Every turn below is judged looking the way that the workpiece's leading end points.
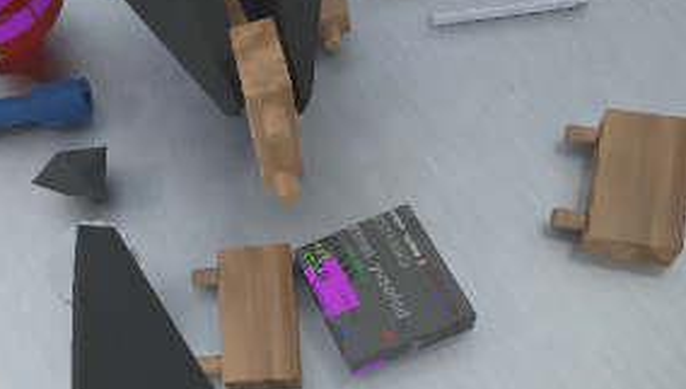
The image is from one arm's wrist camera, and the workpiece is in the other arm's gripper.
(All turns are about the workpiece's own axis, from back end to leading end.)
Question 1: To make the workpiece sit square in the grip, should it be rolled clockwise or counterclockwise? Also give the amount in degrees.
22° counterclockwise

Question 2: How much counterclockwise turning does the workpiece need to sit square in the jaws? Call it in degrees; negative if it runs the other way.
+22

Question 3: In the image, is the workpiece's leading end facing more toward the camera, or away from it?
toward
